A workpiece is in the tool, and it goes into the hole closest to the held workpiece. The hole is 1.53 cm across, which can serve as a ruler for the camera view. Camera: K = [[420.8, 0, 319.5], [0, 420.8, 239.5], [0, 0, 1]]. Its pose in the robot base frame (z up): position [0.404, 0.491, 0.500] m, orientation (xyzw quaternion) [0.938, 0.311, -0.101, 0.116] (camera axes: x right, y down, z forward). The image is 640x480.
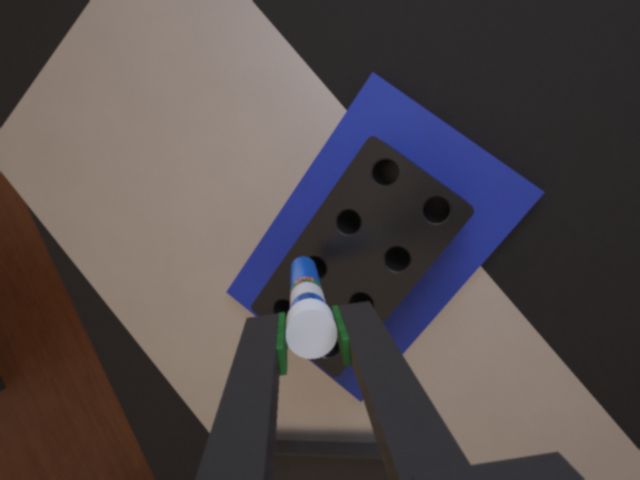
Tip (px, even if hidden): x=303, y=268
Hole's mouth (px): x=314, y=268
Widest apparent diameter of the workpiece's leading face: 23 px
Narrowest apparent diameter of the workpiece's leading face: 22 px
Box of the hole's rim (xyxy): [303, 257, 326, 280]
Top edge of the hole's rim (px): x=314, y=257
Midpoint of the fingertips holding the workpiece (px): x=309, y=320
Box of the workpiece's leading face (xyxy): [292, 257, 314, 279]
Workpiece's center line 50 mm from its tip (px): x=306, y=291
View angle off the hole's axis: 21°
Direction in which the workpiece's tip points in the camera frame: [-0.07, -0.15, 0.99]
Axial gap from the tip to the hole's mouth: 26 mm
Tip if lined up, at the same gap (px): x=302, y=278
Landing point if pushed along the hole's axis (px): x=315, y=259

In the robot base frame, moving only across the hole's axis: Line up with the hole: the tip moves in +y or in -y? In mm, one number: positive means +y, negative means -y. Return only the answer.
-5

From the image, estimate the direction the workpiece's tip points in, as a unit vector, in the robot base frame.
[-0.26, -0.20, -0.95]

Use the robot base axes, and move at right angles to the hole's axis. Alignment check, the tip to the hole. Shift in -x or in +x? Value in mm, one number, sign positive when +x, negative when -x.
3

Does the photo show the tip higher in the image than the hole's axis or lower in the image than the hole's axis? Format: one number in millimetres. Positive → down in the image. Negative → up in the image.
-6

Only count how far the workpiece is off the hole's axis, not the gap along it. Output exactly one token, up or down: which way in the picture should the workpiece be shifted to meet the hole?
down

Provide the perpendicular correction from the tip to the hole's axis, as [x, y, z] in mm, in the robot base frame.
[3.0, -5.3, 0.0]

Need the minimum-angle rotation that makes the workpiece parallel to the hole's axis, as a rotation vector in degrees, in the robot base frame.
[12, -15, 0]
